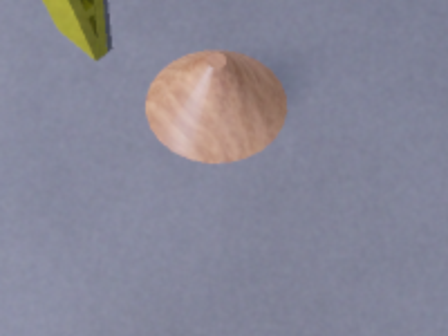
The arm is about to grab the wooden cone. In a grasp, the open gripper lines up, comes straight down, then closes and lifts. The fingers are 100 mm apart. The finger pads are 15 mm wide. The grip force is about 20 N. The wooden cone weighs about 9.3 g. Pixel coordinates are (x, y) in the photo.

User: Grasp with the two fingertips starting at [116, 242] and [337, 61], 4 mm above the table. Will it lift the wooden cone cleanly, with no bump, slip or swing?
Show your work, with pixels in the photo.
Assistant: Way in: clear.
The fingers overlap it by 10 mm from their tips.
They meet a corner or a slope.
That's too steep for friction to hold.
Answer: No
